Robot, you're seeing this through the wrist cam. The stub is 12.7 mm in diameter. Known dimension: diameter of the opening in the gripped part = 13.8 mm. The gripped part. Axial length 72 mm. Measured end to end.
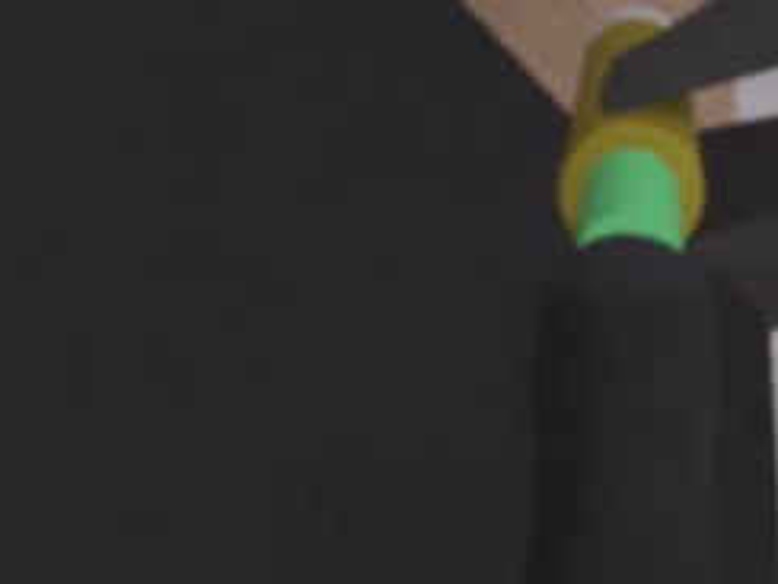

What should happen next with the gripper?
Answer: It's lined up and straight, so guide it straight on.
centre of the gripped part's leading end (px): (626, 311)
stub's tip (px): (628, 265)
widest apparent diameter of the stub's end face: 110 px
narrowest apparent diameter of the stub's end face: 103 px
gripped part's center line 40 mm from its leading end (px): (621, 533)
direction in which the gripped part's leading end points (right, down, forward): [0.01, -0.56, 0.83]
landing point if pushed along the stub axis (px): (627, 267)
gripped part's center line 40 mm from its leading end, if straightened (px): (619, 527)
